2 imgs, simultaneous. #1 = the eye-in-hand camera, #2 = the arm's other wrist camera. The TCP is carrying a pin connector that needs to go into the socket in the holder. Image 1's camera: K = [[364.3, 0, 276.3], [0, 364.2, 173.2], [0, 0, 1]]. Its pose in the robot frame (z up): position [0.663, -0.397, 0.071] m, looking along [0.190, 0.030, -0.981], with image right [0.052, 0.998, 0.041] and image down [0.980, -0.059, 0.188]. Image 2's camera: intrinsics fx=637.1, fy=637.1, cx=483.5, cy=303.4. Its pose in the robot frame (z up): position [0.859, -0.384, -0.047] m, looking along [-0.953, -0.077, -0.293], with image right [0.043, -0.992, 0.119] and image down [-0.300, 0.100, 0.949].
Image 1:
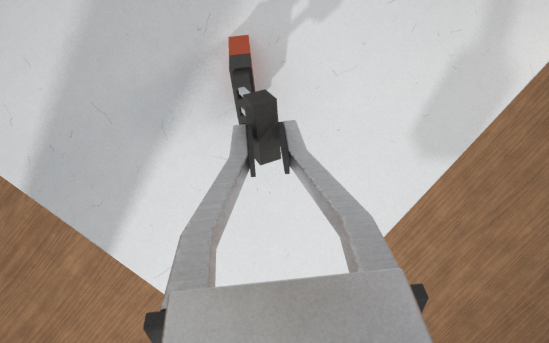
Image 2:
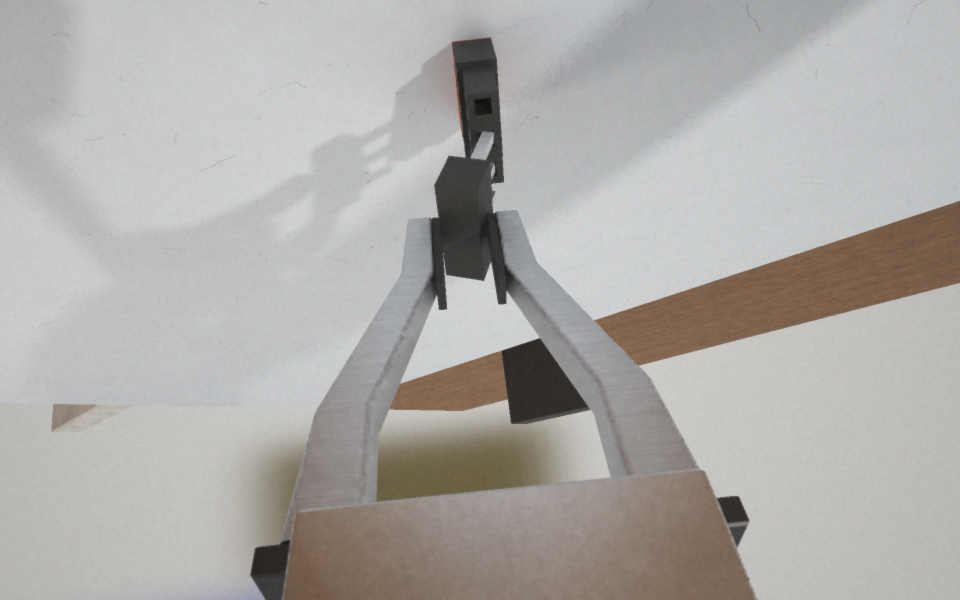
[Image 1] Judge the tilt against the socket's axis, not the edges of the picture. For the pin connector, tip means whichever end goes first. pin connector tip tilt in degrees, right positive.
-20
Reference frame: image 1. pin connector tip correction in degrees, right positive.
20
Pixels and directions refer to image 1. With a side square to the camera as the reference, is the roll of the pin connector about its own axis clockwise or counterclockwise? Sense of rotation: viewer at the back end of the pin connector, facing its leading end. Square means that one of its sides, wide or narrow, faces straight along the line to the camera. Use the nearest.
clockwise
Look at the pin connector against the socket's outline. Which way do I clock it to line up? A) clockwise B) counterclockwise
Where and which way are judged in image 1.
B
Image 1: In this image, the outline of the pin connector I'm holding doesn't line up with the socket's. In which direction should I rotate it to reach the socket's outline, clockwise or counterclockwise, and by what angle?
Counterclockwise, 2°.
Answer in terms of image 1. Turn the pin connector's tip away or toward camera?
toward
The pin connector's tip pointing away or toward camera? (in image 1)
away
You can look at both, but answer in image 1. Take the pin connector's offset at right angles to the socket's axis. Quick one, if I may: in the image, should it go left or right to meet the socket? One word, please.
right
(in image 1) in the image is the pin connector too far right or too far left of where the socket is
too far left
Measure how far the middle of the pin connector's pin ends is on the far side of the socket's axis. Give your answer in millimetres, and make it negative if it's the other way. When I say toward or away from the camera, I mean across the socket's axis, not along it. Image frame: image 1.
-6.2
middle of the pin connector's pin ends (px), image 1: [244, 108]
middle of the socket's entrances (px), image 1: [245, 111]
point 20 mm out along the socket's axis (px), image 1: [246, 129]
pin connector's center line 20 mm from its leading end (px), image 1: [256, 121]
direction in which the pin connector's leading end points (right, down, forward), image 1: [-0.43, -0.50, 0.75]
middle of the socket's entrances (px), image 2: [486, 140]
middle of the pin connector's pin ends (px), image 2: [489, 166]
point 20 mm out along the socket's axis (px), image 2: [492, 170]
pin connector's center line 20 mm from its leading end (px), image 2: [474, 203]
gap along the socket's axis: 6.8 mm
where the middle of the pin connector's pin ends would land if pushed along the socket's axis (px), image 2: [487, 156]
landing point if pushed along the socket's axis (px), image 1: [243, 103]
